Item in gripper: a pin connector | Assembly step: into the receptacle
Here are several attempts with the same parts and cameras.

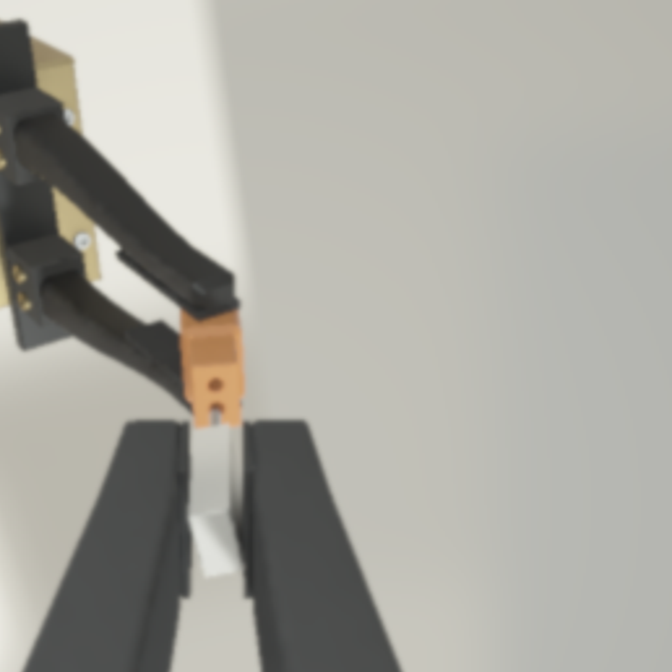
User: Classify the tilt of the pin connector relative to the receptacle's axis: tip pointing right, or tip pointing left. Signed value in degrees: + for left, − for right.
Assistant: -3
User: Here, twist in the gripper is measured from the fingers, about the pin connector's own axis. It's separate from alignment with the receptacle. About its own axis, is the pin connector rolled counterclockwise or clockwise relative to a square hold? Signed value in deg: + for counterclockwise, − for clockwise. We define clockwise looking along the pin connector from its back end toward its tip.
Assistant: 12
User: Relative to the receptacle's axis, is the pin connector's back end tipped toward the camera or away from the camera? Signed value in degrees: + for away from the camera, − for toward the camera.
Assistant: -5
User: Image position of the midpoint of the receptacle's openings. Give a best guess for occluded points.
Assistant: [216, 397]
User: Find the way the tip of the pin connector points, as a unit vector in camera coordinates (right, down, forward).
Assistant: [0.00, -0.53, 0.85]

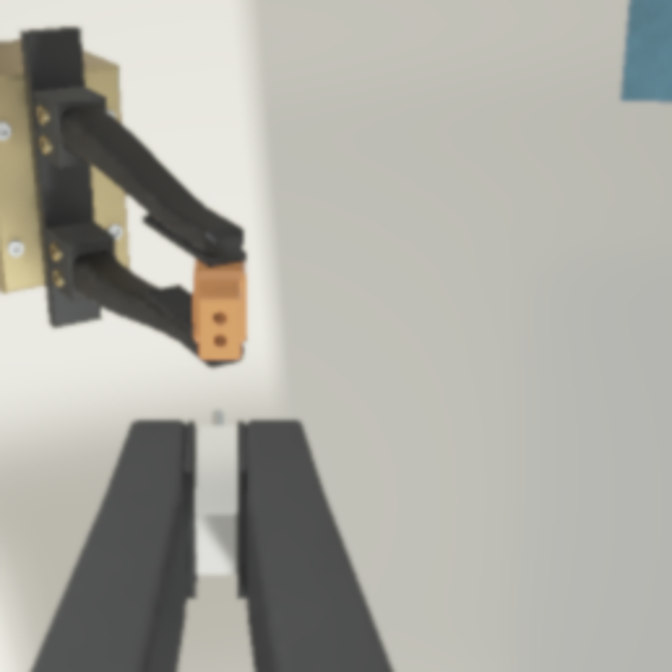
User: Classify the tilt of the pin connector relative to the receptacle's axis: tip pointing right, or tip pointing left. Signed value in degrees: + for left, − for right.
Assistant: 0
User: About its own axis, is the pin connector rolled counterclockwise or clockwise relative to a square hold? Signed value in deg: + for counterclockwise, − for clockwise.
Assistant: 0
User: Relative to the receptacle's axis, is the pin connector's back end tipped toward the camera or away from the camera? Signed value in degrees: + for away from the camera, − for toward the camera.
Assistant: 0
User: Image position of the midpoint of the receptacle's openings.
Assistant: [219, 330]
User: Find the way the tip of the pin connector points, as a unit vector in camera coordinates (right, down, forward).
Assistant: [0.00, -0.53, 0.85]

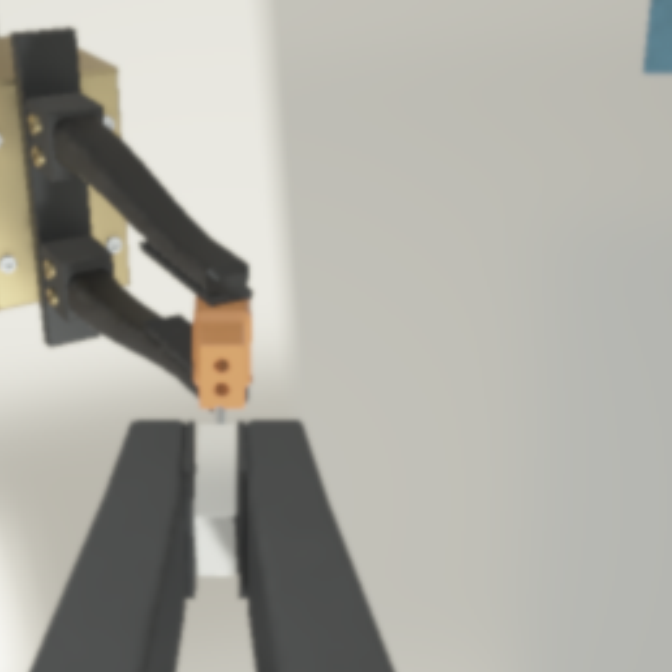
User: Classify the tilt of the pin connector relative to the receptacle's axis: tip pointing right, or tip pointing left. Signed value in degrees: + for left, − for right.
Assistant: 0
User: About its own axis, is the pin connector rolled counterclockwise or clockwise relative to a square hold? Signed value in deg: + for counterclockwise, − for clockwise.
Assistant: 2
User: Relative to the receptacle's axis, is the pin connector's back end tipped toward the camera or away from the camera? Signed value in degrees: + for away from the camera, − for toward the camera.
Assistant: 0
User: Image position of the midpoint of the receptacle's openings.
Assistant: [221, 378]
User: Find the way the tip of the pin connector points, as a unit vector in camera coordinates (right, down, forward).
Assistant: [0.01, -0.56, 0.83]
